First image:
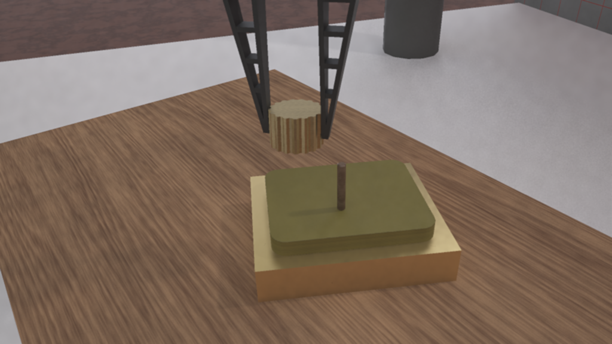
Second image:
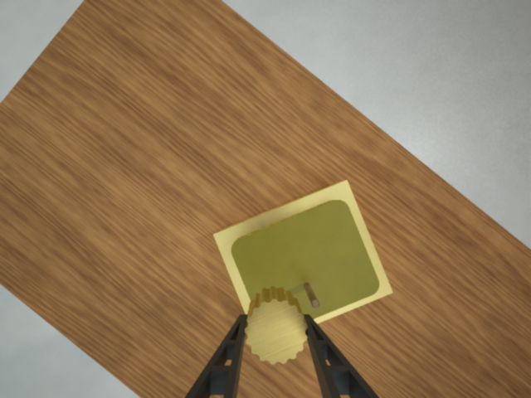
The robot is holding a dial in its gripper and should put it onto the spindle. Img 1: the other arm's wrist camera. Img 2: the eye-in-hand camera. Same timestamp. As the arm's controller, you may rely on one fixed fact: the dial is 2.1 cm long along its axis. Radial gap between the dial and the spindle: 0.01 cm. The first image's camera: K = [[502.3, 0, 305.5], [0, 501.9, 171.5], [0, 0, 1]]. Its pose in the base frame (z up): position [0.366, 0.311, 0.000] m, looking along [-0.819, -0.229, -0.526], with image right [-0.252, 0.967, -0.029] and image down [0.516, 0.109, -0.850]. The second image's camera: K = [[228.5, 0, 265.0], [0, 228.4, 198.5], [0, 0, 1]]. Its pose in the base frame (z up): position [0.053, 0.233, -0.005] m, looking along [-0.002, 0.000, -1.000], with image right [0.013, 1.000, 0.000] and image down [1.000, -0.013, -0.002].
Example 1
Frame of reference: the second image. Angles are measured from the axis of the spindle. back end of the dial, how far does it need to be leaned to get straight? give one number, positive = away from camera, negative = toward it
+3.6°
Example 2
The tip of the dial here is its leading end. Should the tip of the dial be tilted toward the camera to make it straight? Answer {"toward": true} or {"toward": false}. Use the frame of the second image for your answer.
{"toward": true}
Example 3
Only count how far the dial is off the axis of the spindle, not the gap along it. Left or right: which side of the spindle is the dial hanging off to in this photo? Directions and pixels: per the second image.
left
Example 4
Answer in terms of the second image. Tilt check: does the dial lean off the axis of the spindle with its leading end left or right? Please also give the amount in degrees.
left, 1.1 deg
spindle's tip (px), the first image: [341, 163]
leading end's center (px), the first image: [296, 142]
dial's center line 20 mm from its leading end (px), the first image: [296, 110]
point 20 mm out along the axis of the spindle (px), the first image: [341, 133]
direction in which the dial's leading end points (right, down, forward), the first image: [0.01, 0.88, 0.47]
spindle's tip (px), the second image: [315, 304]
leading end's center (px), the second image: [274, 313]
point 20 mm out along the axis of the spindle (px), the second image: [323, 321]
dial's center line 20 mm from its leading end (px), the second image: [276, 330]
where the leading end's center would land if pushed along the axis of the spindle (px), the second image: [273, 304]
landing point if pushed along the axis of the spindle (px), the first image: [297, 158]
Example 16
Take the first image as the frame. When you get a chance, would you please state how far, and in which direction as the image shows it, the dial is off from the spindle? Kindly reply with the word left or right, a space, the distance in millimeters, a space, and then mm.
left 25.7 mm
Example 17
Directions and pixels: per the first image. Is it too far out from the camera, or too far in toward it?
Too far out from the camera, 6.6 mm.
